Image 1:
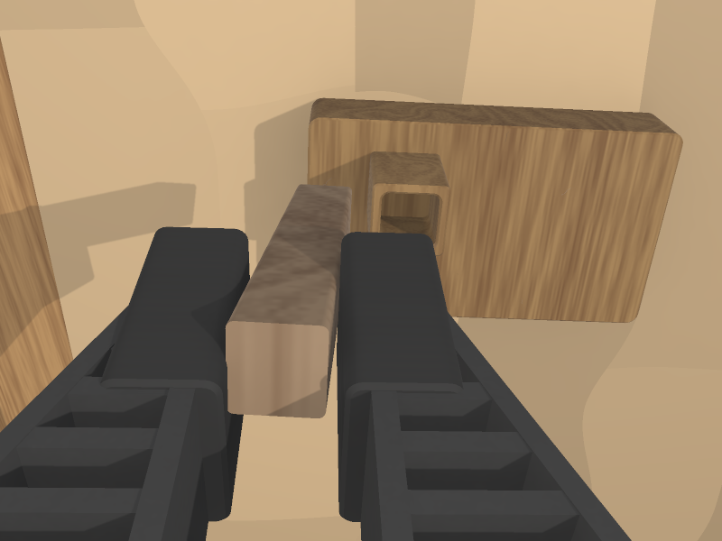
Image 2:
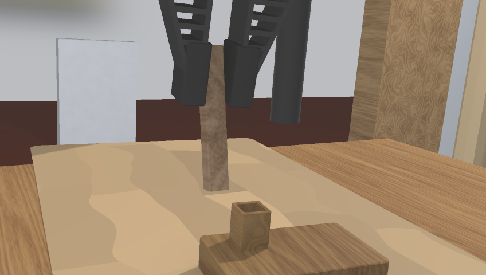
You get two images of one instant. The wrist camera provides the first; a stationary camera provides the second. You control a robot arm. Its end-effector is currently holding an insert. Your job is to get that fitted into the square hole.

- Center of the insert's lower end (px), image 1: (323, 212)
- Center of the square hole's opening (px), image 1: (409, 221)
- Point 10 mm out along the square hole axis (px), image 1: (413, 244)
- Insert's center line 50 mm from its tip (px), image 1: (293, 312)
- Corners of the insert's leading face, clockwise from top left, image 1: (297, 183), (352, 186), (349, 239), (296, 236)
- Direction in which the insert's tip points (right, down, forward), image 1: [0.02, -0.31, 0.95]
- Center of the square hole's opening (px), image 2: (251, 206)
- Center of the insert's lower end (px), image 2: (216, 189)
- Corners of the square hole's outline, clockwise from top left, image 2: (236, 203), (257, 201), (266, 210), (244, 212)
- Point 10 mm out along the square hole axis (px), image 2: (252, 186)
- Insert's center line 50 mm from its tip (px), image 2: (211, 80)
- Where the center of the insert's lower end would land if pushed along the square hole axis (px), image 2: (215, 205)
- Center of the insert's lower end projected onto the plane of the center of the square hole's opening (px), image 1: (325, 194)

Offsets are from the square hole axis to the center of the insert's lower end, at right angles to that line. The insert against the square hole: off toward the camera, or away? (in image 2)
toward the camera

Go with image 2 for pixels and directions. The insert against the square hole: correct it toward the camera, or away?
away

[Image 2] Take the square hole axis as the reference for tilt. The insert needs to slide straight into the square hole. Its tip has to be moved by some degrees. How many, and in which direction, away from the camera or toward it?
9 degrees, away from the camera.

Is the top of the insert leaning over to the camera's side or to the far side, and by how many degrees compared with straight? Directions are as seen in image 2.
To the far side, 9 degrees.

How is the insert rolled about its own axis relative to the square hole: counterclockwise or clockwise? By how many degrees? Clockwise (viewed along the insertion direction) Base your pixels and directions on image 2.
0°

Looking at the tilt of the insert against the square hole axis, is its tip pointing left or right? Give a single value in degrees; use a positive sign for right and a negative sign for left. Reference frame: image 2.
6
